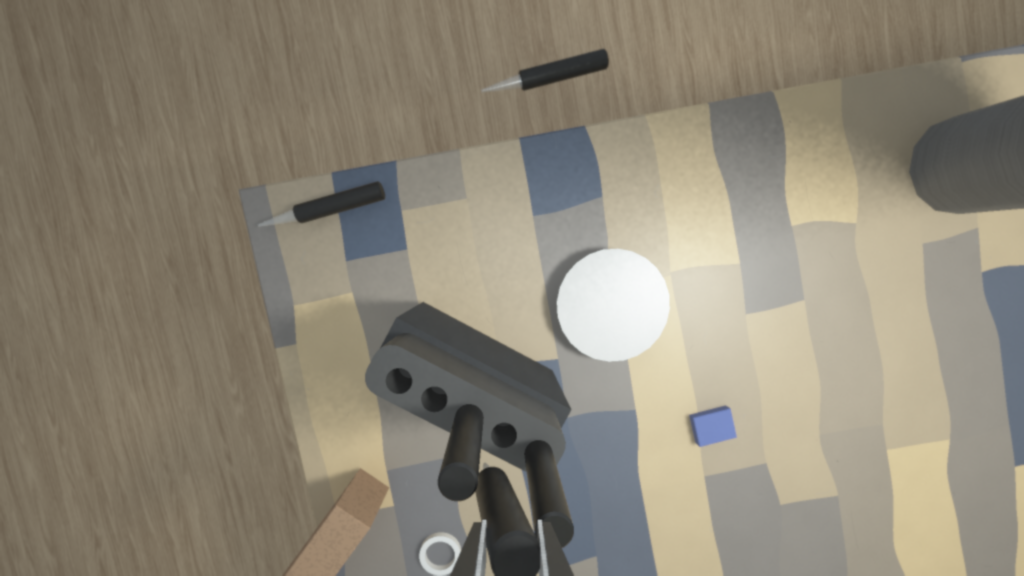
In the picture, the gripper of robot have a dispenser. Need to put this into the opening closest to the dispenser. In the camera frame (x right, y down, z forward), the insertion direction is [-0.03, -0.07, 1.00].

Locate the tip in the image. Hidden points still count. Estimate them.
(484, 464)
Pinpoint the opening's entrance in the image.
(504, 435)
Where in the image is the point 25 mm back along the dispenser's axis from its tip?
(490, 479)
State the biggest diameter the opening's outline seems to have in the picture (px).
26
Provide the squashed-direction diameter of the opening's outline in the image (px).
25
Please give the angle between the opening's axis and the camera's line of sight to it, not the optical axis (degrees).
22.0
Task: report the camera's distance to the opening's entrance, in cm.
24.7 cm
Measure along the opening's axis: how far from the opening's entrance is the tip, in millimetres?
11.6 mm
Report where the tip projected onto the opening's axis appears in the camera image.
(504, 444)
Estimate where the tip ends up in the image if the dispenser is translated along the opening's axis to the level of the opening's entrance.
(485, 454)
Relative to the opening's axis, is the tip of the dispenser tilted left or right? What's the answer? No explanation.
Left
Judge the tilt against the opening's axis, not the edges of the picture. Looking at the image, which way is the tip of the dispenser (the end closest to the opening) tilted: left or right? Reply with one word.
left
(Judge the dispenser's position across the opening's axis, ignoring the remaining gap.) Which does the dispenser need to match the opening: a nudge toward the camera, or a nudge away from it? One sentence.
It needs a nudge toward the camera.
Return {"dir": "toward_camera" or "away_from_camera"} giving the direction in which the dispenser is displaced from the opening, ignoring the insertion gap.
{"dir": "away_from_camera"}
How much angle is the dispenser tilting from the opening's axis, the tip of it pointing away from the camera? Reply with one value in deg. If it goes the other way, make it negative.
10.6
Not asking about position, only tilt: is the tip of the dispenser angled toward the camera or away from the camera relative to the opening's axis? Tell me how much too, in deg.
10.6 degrees away
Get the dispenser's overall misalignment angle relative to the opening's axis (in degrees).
12.5
